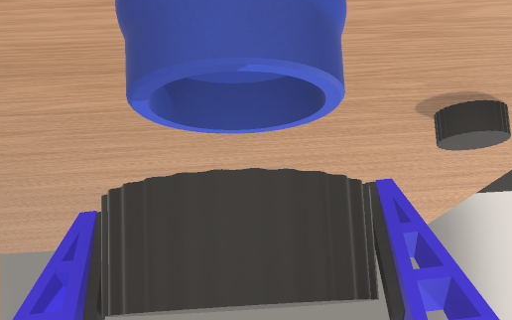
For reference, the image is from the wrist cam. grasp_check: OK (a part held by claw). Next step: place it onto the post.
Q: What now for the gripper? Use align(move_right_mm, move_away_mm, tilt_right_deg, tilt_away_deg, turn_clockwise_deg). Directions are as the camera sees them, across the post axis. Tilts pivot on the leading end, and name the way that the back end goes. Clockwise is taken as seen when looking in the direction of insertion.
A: align(0.7, 7.7, 0, 0, 0)

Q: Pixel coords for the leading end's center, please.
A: (239, 199)

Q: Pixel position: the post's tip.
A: (238, 104)

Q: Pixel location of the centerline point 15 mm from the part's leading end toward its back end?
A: (243, 274)

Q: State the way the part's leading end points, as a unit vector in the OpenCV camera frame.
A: [-0.06, -0.99, 0.16]

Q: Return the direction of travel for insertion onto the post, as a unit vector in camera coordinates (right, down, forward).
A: [-0.07, -0.99, 0.15]

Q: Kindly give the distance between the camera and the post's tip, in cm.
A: 13.8 cm

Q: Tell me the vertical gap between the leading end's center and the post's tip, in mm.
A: 22.2

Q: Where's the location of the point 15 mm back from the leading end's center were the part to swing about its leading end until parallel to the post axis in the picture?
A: (243, 274)

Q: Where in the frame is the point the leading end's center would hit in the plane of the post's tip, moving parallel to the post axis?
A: (234, 92)

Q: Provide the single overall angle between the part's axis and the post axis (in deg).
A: 1
